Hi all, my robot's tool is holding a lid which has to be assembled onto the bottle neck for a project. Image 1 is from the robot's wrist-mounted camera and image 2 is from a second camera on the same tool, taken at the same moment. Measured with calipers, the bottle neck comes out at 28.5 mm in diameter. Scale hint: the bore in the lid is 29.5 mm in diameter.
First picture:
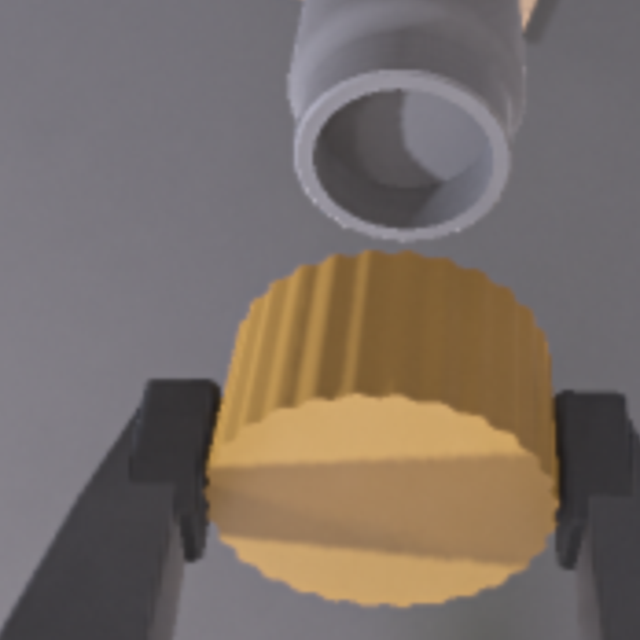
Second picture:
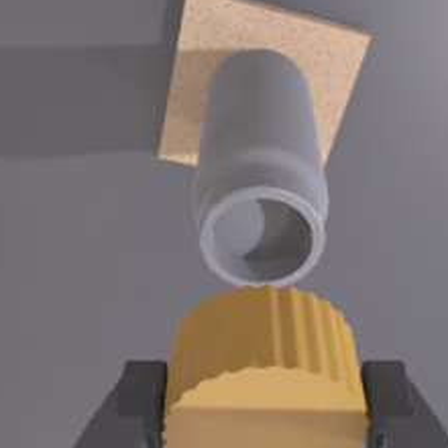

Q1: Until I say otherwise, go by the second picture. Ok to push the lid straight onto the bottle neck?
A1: Yes. It's lined up and straight, so push it straight on.
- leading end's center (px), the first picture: (393, 365)
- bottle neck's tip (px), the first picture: (403, 162)
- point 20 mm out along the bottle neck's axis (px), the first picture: (396, 272)
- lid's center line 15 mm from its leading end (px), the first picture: (383, 482)
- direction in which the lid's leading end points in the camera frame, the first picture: [0.02, -0.64, 0.77]
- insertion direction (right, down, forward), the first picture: [0.00, -0.65, 0.76]
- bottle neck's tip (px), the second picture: (261, 242)
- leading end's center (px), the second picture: (262, 353)
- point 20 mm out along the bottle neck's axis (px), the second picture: (262, 301)
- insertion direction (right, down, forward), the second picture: [-0.02, -0.64, 0.77]
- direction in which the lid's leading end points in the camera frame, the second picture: [-0.04, -0.65, 0.76]
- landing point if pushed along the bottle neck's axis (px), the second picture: (260, 243)
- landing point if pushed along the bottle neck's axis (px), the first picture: (405, 162)
